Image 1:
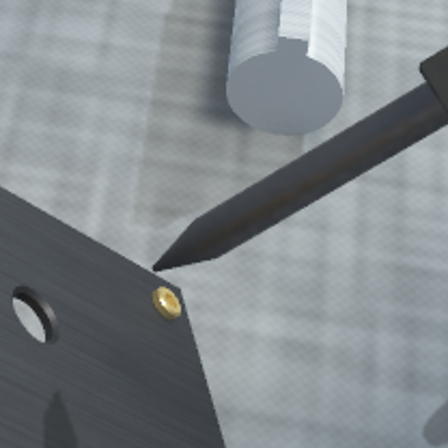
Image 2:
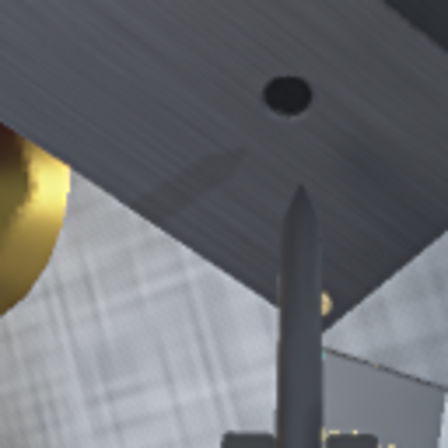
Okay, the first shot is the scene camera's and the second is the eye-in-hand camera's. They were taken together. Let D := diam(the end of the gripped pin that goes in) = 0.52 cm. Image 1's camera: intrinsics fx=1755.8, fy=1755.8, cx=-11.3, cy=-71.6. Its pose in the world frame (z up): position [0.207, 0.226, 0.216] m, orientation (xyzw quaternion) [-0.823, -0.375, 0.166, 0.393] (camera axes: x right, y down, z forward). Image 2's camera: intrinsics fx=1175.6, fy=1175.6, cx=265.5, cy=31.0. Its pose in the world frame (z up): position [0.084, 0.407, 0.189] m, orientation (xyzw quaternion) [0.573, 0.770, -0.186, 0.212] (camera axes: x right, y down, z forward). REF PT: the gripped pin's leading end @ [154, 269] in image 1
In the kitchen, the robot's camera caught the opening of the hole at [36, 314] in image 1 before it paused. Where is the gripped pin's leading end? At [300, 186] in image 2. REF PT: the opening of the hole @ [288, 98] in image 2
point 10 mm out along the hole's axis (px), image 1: [95, 270]
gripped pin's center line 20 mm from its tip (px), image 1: [290, 189]
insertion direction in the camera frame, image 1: [-0.70, 0.61, 0.38]
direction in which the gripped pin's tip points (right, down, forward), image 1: [-0.74, 0.54, 0.40]
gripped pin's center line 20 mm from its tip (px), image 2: [300, 298]
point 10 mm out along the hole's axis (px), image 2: [287, 138]
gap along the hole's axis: 15.6 mm
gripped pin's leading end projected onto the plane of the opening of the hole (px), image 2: [301, 121]
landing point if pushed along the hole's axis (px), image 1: [61, 337]
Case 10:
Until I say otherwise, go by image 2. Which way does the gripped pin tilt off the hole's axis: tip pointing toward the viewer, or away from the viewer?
toward
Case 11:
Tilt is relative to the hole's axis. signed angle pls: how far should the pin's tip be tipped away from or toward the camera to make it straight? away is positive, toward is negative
+5°
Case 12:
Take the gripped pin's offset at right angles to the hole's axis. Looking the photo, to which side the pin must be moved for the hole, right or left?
Left
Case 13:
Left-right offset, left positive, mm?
-1.9 mm
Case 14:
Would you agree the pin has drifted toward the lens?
No
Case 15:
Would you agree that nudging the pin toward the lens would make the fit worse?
No
